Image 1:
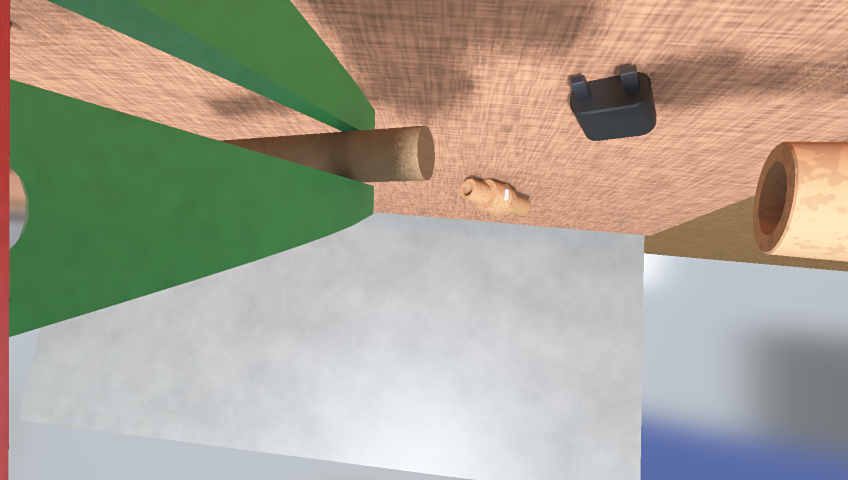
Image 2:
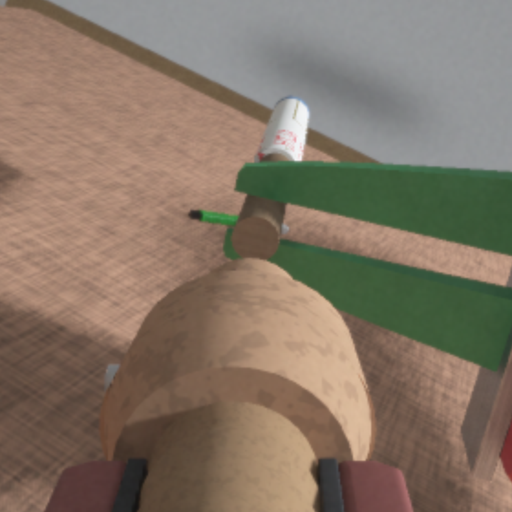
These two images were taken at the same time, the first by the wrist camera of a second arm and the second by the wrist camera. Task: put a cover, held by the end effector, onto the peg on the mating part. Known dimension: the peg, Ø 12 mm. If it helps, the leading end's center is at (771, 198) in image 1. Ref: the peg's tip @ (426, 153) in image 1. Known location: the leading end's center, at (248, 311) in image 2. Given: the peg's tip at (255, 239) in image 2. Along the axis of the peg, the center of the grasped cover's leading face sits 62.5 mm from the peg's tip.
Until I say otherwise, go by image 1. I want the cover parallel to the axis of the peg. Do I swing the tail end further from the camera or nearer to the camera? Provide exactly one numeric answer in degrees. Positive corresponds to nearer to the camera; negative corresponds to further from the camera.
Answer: -4.0
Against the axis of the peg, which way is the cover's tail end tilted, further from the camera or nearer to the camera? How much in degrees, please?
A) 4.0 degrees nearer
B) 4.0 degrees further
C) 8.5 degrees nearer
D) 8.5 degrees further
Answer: A
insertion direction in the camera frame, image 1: [-0.94, -0.02, 0.33]
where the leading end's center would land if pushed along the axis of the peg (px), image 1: (421, 202)
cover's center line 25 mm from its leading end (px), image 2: (242, 379)
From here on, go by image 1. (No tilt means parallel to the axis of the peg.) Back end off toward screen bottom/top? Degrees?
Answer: Toward screen bottom, 4.1°
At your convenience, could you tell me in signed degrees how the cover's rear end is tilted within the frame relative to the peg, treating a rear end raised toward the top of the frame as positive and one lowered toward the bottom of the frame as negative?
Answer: -4.1°
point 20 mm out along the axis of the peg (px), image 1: (518, 148)
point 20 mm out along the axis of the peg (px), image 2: (246, 270)
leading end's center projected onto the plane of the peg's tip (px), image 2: (275, 200)
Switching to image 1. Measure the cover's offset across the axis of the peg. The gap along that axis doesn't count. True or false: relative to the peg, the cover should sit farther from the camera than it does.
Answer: True
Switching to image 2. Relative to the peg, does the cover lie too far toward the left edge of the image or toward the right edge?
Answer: It lies too far toward the right edge.
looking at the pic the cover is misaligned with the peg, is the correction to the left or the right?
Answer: to the left
